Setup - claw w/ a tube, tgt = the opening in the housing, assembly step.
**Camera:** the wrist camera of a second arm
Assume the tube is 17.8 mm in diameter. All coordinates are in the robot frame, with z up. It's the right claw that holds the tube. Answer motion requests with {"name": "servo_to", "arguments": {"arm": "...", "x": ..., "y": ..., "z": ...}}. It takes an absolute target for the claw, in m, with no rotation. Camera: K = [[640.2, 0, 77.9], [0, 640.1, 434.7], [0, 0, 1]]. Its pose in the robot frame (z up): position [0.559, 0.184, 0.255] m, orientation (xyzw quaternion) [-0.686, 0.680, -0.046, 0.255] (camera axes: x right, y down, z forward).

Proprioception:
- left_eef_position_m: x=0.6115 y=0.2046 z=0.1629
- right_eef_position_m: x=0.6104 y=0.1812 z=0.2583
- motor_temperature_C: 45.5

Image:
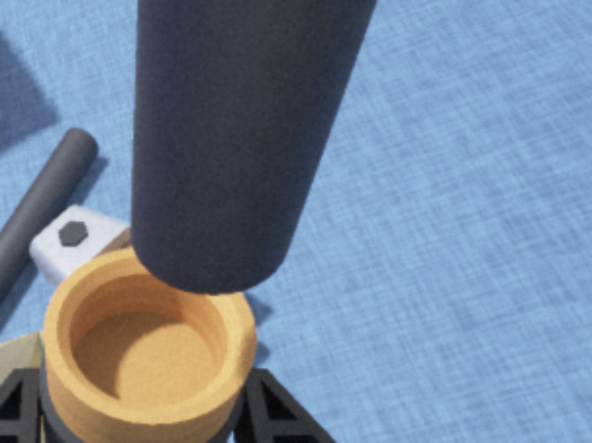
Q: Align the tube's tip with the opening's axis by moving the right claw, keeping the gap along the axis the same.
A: {"name": "servo_to", "arguments": {"arm": "right", "x": 0.6104, "y": 0.1858, "z": 0.2596}}
